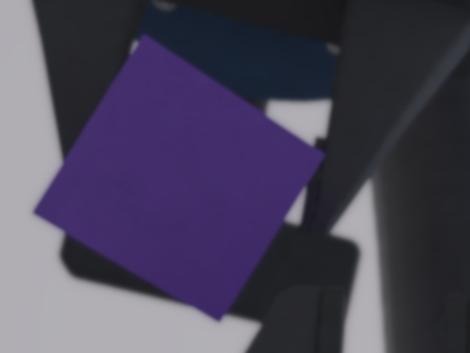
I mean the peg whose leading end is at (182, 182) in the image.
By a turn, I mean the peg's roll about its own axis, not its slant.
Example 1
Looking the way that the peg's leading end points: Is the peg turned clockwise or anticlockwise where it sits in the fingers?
Anticlockwise
